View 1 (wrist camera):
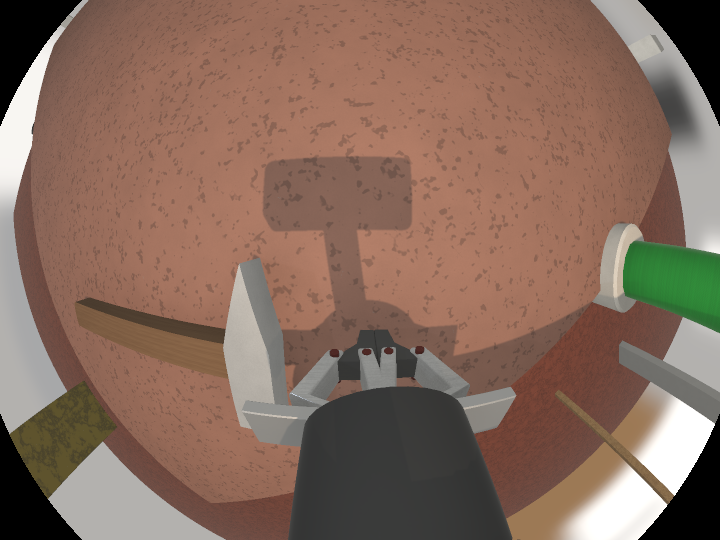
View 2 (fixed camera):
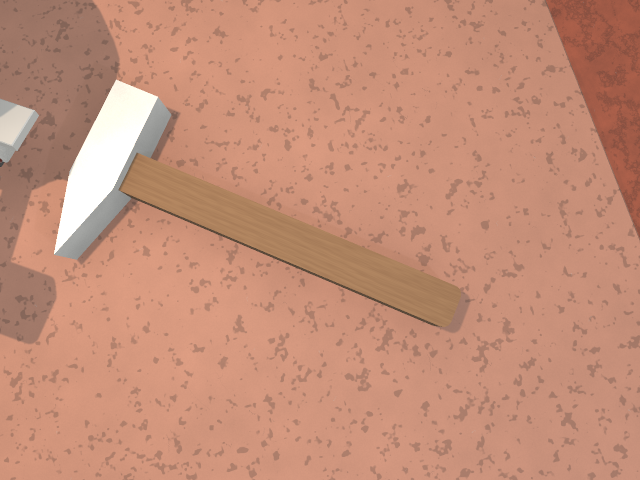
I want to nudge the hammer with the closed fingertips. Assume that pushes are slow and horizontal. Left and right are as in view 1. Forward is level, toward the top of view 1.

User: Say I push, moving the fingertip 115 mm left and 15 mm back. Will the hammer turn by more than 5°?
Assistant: Yes.

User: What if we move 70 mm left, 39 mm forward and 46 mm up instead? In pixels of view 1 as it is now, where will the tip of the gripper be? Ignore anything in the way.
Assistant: (201, 288)

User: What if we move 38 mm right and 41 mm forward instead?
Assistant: (443, 266)
